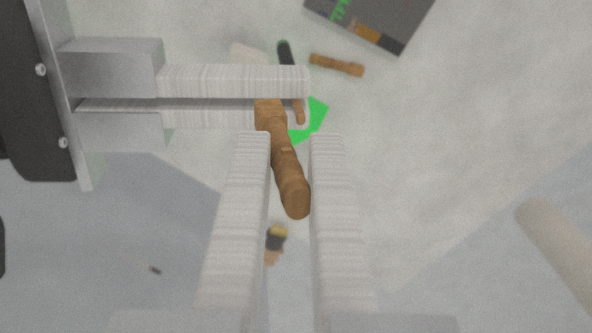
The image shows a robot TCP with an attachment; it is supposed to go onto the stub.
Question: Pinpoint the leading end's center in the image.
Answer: (267, 112)
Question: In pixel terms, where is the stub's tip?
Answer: (301, 120)
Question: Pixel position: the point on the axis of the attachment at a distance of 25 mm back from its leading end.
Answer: (278, 145)
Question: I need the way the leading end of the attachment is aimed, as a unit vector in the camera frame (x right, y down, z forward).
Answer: [-0.20, -0.53, 0.82]
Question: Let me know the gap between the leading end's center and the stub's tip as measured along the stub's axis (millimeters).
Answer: 14.9
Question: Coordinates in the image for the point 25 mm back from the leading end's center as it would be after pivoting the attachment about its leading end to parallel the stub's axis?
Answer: (270, 145)
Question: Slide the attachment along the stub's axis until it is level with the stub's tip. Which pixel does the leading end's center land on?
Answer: (265, 97)
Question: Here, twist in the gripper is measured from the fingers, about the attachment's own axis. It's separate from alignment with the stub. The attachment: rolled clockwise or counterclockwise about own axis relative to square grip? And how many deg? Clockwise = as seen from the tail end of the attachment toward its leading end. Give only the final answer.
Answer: 0°
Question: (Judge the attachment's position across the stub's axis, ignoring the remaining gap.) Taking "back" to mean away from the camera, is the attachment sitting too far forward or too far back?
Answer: too far forward
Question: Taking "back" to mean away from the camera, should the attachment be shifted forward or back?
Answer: back
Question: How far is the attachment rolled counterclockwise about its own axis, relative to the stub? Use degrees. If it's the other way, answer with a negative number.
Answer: 0
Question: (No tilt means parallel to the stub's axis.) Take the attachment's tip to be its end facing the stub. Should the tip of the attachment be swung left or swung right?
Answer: It should be swung right.
